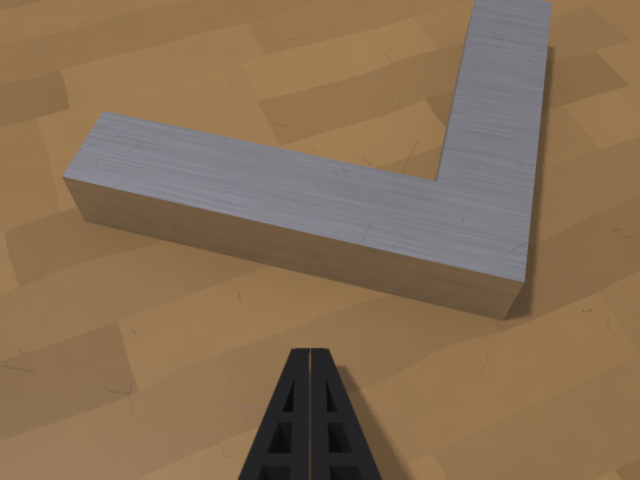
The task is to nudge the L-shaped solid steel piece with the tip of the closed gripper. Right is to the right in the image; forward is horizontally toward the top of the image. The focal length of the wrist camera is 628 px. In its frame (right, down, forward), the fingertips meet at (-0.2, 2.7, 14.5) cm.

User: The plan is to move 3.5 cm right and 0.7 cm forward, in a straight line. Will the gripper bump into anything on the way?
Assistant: No.
